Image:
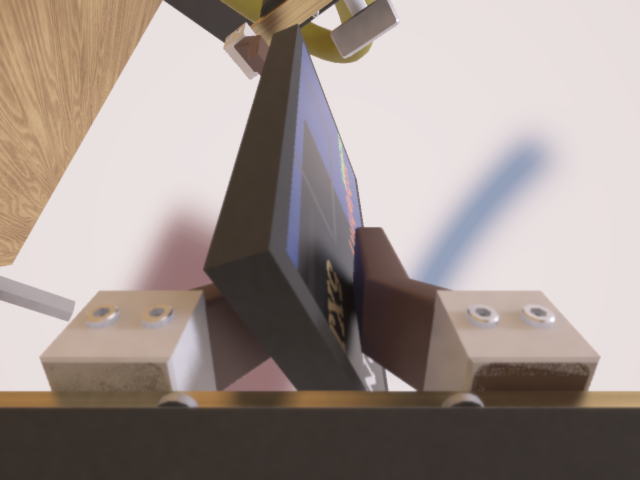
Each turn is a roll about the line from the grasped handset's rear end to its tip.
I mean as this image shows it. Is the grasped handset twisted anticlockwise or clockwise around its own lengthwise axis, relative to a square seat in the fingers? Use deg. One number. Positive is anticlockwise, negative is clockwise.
21
